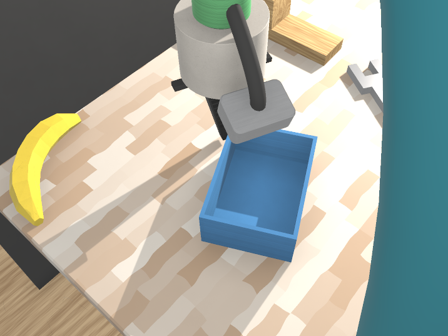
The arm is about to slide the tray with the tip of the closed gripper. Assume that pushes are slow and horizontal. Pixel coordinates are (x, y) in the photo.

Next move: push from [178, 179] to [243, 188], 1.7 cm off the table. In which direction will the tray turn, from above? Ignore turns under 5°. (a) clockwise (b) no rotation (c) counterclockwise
b
